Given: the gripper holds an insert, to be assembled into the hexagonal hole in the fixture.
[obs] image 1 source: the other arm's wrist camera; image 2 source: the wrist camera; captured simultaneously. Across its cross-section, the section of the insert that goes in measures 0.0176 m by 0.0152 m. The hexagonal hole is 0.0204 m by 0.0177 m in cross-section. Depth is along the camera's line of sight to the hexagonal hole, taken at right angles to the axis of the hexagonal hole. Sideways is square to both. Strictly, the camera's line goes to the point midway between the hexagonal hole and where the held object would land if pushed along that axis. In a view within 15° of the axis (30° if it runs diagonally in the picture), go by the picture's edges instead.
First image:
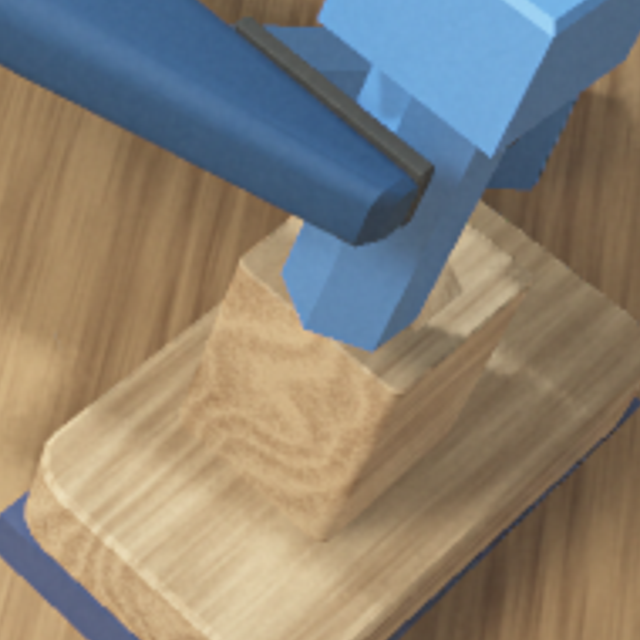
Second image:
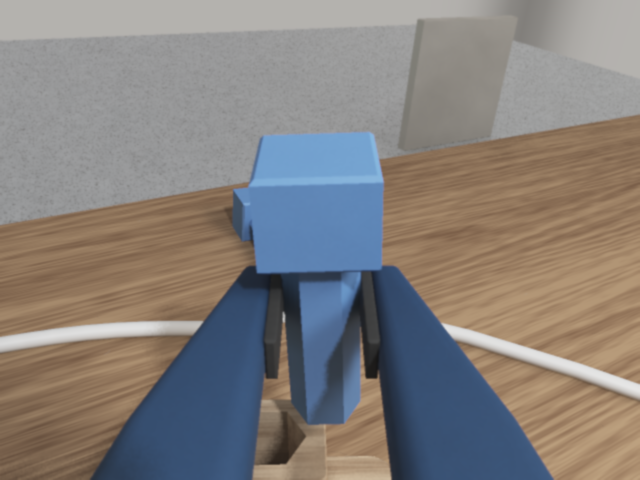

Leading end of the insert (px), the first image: (348, 295)
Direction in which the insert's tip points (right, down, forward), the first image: [-0.10, 0.65, 0.75]
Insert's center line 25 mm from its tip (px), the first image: (410, 168)
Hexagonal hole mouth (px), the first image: (387, 268)
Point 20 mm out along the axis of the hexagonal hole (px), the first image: (432, 174)
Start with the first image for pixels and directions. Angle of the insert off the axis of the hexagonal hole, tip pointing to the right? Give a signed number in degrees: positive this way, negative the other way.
-0.5
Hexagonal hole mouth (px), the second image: (266, 437)
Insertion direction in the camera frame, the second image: [0.00, 0.86, 0.50]
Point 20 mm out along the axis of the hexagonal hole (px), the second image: (263, 378)
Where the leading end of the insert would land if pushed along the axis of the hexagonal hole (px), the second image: (325, 429)
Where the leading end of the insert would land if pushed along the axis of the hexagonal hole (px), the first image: (328, 339)
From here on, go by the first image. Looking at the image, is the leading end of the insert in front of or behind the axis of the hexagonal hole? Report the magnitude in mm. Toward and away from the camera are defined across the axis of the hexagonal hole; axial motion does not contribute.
15 mm in front
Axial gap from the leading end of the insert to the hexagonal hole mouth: 10 mm
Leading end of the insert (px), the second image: (325, 401)
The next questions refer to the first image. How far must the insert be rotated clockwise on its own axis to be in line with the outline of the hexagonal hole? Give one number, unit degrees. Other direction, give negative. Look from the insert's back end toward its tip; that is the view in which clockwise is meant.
-1.7
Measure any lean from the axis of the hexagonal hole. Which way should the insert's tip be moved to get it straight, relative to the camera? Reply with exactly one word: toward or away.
away
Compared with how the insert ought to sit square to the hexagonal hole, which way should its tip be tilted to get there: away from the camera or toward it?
Away from the camera
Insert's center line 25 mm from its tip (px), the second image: (322, 322)
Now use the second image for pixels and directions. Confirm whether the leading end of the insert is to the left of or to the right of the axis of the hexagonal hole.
Right
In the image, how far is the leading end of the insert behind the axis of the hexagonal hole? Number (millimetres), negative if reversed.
2
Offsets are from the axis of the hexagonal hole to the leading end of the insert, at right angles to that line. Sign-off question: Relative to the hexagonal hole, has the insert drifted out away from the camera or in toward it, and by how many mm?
Out away from the camera, 2 mm
